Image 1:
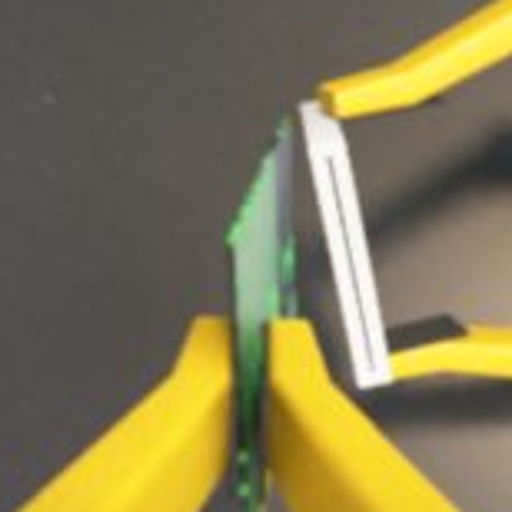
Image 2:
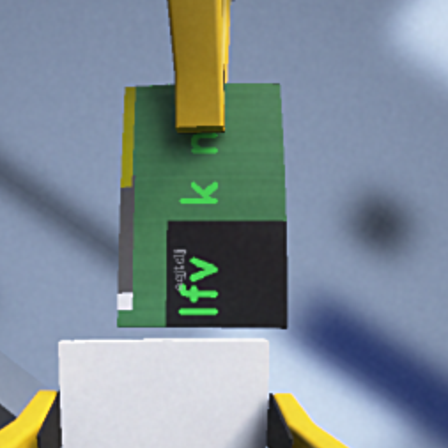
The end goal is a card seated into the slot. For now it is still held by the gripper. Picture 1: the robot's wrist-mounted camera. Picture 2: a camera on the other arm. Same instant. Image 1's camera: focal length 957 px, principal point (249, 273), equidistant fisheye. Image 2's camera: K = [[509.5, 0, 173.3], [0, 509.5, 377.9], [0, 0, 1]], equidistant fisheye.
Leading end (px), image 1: (291, 233)
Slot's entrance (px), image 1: (352, 268)
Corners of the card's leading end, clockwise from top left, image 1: (285, 119), (289, 119), (296, 338), (292, 338)
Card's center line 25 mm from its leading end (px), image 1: (281, 272)
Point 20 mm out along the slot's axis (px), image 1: (360, 301)
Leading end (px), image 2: (201, 327)
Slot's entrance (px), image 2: (164, 340)
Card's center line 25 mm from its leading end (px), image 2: (202, 249)
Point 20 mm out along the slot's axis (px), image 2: (164, 271)
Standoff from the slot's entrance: 3.0 mm
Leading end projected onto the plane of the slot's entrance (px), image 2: (201, 337)
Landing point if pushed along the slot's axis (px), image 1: (290, 229)
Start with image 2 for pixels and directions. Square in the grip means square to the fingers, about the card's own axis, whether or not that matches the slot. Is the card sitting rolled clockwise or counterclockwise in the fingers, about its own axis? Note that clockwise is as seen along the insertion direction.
Counterclockwise
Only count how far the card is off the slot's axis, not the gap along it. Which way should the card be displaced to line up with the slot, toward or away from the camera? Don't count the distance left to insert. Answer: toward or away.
toward
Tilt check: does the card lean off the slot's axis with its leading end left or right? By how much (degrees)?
1° left
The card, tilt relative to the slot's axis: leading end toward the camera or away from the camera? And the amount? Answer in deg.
6° toward
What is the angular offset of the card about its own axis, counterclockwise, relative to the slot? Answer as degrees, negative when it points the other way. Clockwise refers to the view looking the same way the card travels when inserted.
-11
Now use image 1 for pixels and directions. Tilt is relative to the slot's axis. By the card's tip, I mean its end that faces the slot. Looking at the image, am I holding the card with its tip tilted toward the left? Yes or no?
No
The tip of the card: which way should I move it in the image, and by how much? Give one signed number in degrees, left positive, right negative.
6°
